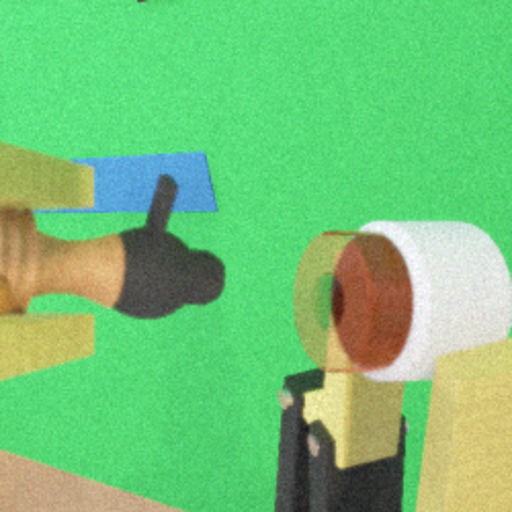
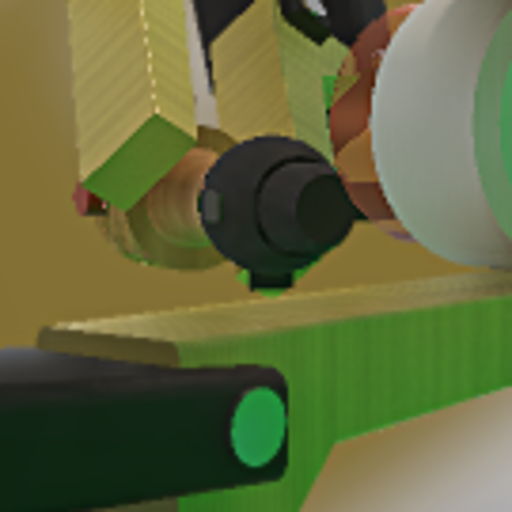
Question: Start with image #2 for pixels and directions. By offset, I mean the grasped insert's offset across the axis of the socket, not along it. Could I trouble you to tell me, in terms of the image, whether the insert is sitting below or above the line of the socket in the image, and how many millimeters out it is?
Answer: Below, 8.7 mm

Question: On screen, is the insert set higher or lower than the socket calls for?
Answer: lower

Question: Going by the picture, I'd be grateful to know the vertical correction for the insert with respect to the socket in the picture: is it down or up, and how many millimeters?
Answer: Up, 8.7 mm

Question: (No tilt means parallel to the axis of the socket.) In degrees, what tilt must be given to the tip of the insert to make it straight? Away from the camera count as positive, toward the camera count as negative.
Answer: +5°
